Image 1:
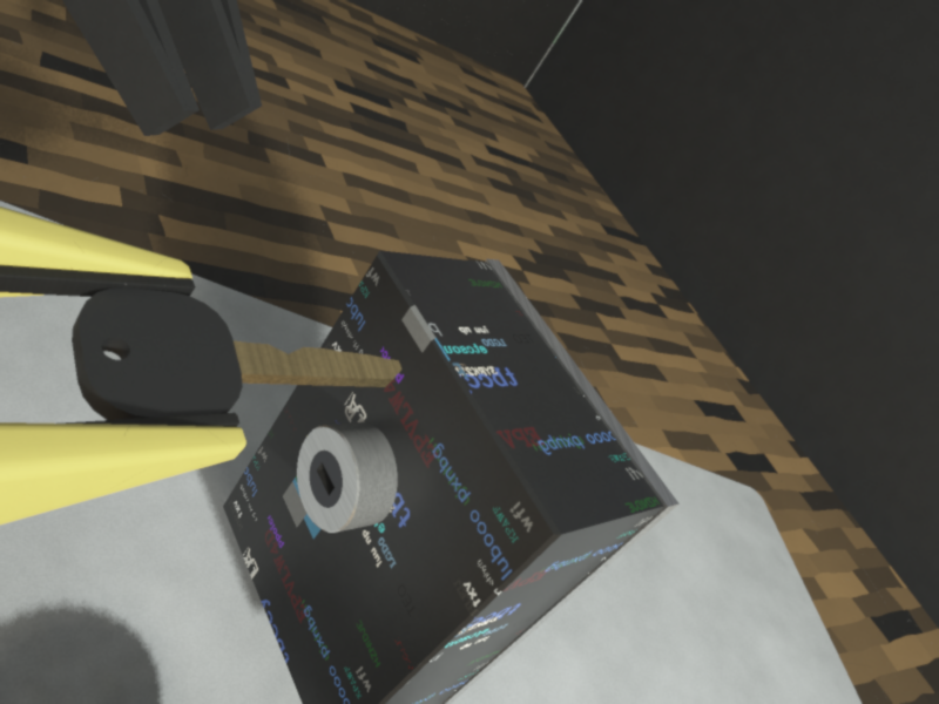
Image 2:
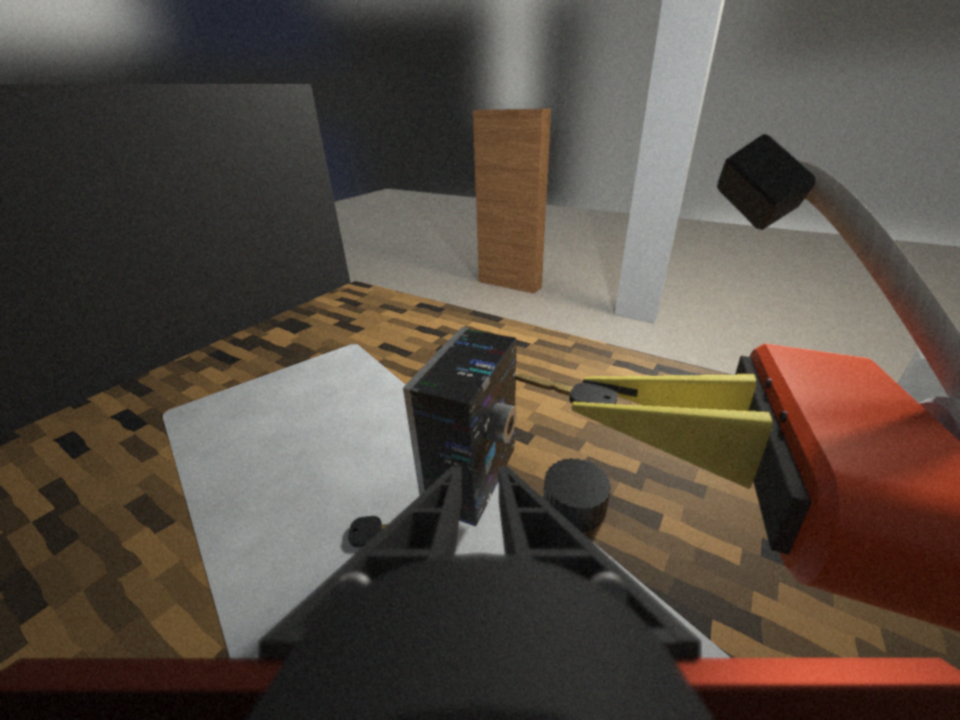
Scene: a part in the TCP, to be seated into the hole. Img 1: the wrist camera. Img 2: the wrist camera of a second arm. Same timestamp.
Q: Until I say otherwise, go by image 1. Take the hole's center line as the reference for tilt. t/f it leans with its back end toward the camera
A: false

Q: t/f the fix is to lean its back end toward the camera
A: true

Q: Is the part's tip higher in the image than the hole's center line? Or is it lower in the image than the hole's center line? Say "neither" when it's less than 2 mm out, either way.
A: higher

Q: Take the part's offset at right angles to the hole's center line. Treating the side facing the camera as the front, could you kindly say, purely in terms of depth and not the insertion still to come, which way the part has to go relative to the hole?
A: Toward the back

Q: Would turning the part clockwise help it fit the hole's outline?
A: No.

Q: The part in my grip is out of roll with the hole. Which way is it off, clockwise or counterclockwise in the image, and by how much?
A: Clockwise, by 9°.

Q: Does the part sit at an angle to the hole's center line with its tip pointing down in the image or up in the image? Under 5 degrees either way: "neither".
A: neither

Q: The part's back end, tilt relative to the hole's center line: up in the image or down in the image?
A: up
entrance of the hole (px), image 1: [325, 478]
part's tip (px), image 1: [396, 369]
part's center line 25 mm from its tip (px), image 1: [280, 363]
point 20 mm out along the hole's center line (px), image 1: [243, 490]
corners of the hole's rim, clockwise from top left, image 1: [322, 461], [335, 487], [329, 496], [316, 470]
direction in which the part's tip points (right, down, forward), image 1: [0.74, 0.05, 0.67]
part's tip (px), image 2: [515, 376]
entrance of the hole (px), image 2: [510, 425]
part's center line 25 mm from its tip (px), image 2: [556, 387]
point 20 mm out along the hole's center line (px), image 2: [541, 432]
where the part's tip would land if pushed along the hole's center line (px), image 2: [511, 375]
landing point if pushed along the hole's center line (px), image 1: [405, 368]
